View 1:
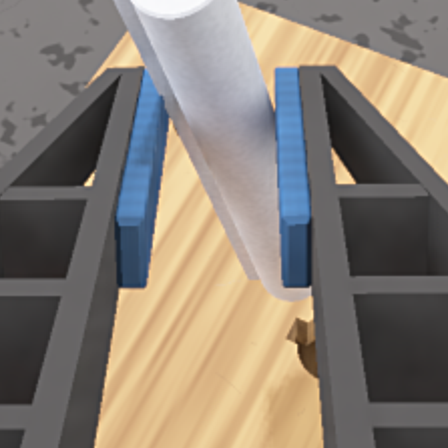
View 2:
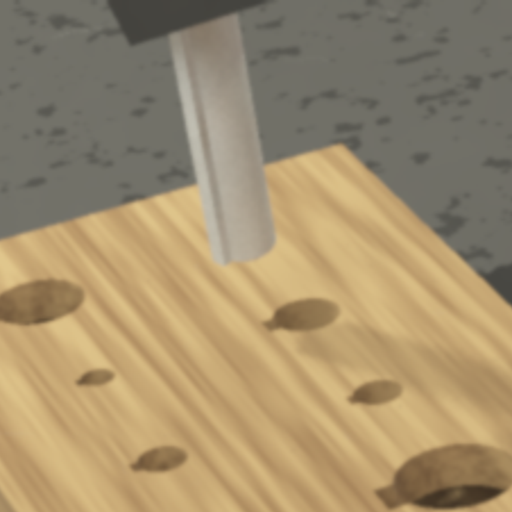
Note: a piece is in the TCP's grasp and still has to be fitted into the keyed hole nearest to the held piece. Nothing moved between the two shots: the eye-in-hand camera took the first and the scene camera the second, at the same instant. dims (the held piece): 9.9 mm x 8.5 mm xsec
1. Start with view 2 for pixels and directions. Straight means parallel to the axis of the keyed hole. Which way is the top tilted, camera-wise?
Toward the camera.

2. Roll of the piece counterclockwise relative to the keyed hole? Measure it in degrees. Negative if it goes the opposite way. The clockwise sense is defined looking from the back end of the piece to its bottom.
+27

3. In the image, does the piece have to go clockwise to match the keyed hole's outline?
Yes.

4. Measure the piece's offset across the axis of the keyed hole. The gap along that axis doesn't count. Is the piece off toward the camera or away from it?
toward

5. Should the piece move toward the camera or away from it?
away

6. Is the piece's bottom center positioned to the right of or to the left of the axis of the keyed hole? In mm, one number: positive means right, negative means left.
-6.6

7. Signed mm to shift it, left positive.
-6.6 mm

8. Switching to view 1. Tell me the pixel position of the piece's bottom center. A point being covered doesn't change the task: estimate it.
(293, 268)

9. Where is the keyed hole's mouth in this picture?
(334, 347)

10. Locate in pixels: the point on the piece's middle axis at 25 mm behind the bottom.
(259, 184)

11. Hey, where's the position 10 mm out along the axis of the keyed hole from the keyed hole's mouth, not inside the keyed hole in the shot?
(337, 308)

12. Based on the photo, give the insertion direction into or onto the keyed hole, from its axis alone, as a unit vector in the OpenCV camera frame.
[0.02, 0.74, 0.68]

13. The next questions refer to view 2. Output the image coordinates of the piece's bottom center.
(245, 242)

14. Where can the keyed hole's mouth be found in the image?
(306, 314)

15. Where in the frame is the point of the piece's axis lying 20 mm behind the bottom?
(224, 126)

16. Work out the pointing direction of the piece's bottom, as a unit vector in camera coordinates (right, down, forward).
[0.04, 0.65, 0.76]

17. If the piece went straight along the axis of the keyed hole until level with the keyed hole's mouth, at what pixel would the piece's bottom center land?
(260, 324)

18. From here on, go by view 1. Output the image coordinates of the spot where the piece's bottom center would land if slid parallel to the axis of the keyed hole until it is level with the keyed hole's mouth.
(291, 319)
